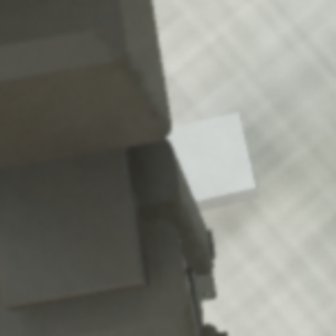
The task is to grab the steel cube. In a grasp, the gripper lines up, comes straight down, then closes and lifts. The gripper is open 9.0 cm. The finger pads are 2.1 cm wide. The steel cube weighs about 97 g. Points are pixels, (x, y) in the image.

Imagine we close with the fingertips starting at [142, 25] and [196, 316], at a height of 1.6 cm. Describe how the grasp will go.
It's held firmly, and lifts cleanly.
